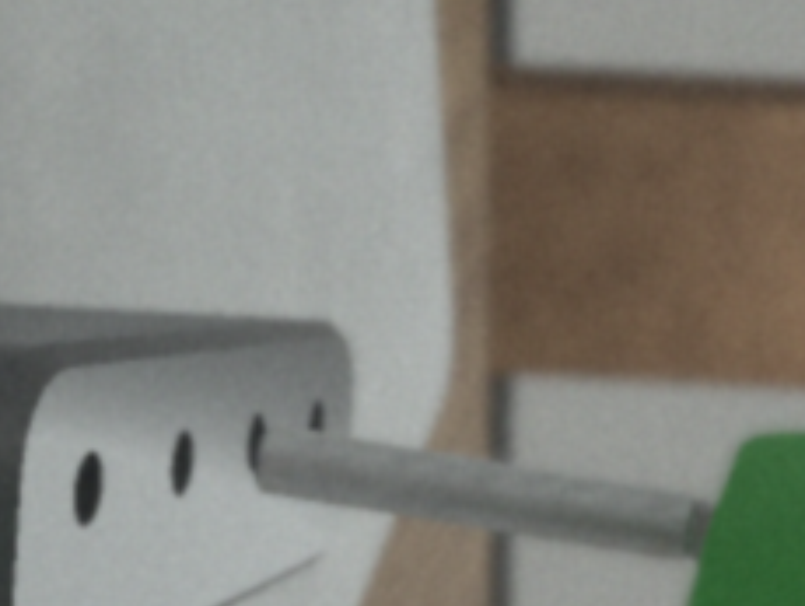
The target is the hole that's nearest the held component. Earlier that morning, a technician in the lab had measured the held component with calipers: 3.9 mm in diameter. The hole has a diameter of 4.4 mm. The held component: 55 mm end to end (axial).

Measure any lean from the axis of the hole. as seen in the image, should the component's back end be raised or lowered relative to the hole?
it should be raised.

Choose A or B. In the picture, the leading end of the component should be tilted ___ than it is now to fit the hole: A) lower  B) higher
A

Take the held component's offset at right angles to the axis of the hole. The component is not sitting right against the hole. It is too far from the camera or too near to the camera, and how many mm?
Too near to the camera, by 1.8 mm.

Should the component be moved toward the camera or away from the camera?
away from the camera

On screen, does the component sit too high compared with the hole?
Yes

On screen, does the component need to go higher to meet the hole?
No

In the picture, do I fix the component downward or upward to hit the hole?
Fix it downward in the picture.
